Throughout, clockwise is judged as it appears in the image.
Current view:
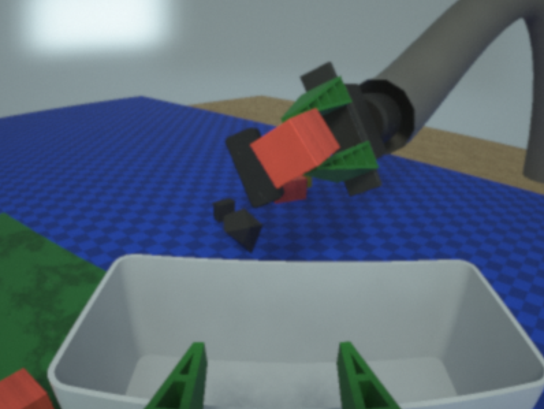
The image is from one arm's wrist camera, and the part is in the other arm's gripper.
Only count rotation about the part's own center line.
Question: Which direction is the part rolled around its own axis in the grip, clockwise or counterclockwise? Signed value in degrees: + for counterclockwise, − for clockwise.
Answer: 7
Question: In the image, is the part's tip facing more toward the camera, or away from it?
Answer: Toward
